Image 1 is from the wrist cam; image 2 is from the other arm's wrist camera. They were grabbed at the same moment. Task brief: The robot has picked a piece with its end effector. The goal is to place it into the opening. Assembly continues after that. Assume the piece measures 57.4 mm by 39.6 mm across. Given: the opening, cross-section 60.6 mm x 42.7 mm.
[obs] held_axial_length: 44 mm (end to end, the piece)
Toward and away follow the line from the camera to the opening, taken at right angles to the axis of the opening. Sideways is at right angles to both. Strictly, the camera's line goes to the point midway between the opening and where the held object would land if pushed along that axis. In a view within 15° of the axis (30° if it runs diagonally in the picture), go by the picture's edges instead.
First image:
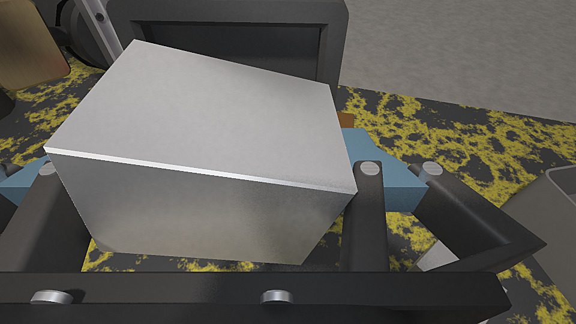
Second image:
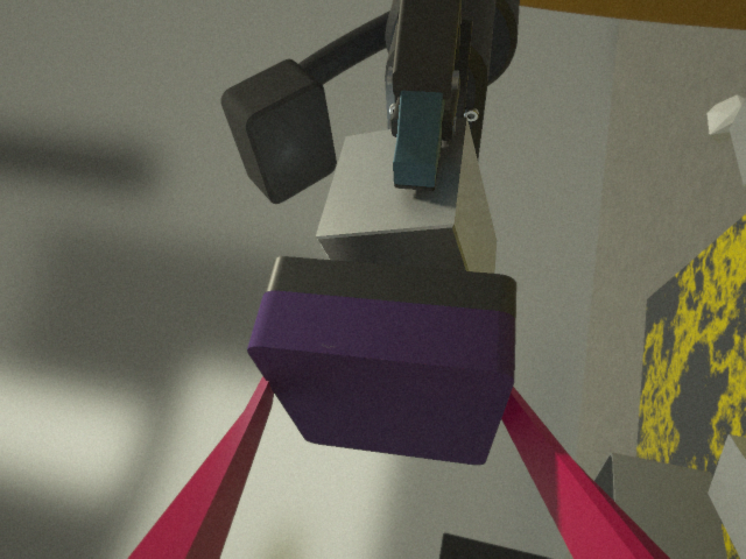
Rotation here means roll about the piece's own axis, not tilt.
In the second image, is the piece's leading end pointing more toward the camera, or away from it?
toward
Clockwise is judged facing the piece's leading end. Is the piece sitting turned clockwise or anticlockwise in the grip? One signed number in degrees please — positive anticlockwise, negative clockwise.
+15.5
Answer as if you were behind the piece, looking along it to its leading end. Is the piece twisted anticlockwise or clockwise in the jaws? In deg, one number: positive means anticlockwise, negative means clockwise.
-15.5
